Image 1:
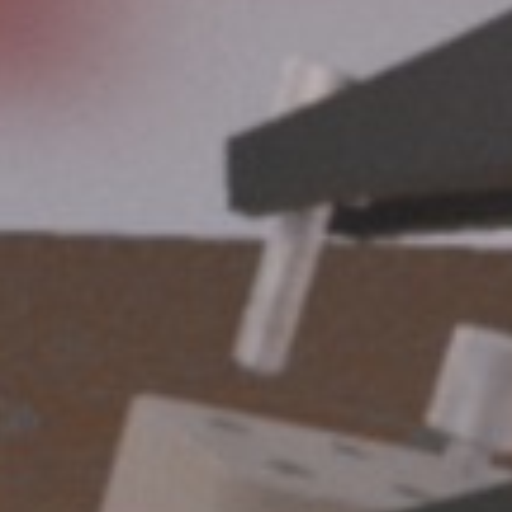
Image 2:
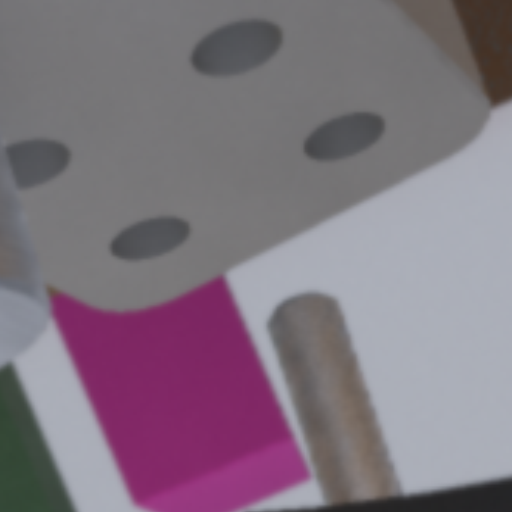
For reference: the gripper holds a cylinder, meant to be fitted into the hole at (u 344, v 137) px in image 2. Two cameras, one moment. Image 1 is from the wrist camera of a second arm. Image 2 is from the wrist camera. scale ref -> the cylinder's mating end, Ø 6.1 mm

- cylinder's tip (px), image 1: (255, 369)
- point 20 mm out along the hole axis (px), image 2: (423, 363)
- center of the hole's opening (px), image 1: (292, 469)
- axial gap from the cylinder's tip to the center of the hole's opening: 9 mm
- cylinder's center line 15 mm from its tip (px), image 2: (356, 475)
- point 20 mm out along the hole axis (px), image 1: (341, 312)
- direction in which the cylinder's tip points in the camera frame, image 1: [-0.31, 0.93, 0.21]
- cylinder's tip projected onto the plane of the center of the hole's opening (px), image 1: (234, 441)
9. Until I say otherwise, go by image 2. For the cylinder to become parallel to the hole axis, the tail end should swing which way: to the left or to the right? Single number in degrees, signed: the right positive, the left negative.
0
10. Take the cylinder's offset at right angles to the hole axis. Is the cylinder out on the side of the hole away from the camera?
Yes
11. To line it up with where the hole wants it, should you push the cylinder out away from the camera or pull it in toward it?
Pull in
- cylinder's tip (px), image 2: (300, 305)
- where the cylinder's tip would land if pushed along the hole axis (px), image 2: (266, 203)
